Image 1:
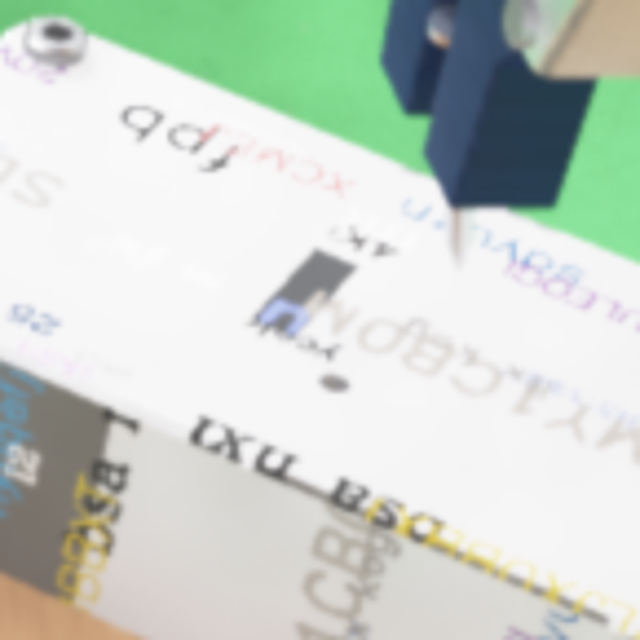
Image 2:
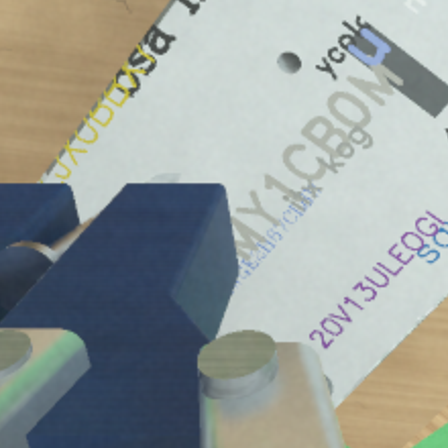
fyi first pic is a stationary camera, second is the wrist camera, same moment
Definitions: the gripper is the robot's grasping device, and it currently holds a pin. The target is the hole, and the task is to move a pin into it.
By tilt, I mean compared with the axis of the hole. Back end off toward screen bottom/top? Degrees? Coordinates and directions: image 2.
Toward screen top, 11°

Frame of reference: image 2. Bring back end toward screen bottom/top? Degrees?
Toward screen bottom, 11°

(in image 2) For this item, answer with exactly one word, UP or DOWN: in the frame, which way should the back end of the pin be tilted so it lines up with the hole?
DOWN

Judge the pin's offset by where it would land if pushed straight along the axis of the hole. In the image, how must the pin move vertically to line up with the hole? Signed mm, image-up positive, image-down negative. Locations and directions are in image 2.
+6.0 mm

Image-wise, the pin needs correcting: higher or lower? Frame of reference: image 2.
Higher

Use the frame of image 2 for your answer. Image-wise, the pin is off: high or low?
Low

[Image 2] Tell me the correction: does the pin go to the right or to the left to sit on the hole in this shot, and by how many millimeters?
To the right, 7.7 millimeters
